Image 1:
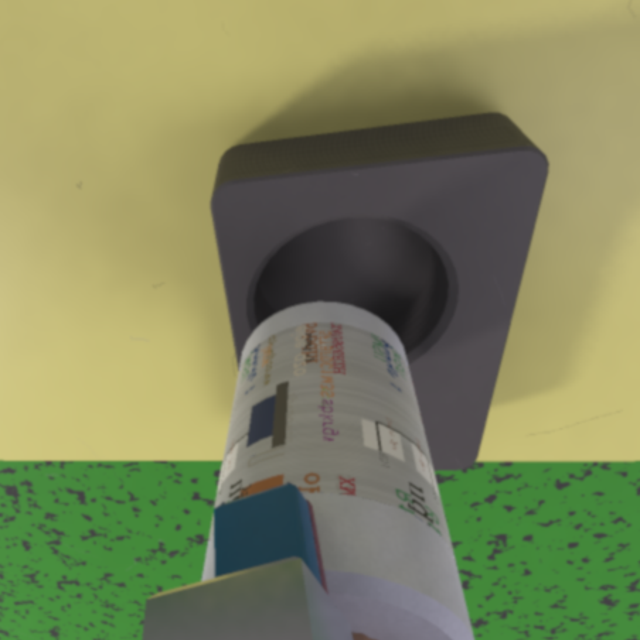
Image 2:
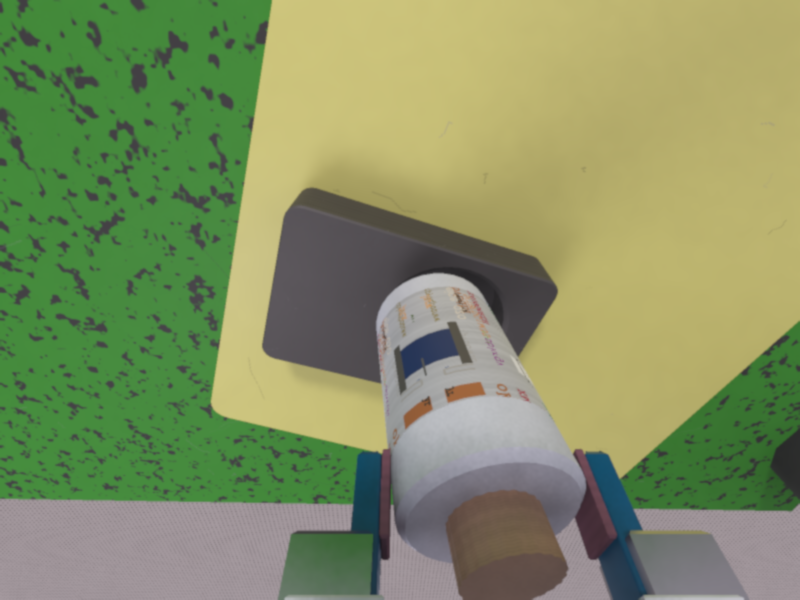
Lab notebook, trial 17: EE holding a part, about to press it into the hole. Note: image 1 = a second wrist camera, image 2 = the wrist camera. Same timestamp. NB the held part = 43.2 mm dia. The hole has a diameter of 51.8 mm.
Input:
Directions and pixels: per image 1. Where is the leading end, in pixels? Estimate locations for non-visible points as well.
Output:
[321, 367]

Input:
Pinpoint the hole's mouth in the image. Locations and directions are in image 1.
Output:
[348, 308]

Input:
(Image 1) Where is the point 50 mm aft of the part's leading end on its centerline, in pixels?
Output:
[324, 521]

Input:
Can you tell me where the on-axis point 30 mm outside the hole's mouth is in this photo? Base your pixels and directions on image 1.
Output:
[361, 385]

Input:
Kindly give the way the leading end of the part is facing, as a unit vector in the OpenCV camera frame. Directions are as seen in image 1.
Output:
[0.15, -0.58, 0.80]

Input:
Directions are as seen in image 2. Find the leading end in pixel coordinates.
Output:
[431, 320]

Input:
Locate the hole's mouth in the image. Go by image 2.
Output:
[444, 324]

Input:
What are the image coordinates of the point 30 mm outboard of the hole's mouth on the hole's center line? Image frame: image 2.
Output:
[452, 372]

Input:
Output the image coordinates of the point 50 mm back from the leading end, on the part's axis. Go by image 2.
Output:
[463, 422]

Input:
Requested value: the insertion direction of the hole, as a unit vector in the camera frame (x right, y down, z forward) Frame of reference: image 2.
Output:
[0.00, -0.53, 0.85]

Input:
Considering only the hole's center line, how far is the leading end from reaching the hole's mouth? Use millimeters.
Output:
12.5 mm

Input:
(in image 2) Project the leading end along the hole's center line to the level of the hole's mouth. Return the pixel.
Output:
[429, 303]

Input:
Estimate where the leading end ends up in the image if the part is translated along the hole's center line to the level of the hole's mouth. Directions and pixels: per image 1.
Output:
[318, 338]

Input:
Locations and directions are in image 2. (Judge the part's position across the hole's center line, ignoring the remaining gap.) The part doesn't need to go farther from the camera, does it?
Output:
Yes, it does.

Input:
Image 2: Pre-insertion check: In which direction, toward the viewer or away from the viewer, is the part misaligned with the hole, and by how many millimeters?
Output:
Toward the viewer, 12.0 mm

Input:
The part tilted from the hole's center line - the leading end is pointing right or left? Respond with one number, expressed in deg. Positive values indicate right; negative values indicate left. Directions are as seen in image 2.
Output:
-6

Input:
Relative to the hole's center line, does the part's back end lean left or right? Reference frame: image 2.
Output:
right

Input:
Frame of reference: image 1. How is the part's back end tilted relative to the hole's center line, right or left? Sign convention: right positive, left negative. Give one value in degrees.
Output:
-2

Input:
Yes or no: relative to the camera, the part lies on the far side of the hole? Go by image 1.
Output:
Yes

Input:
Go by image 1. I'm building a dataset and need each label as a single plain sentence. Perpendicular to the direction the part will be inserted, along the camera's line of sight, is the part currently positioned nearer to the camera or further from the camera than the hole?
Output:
It is positioned further from the camera.
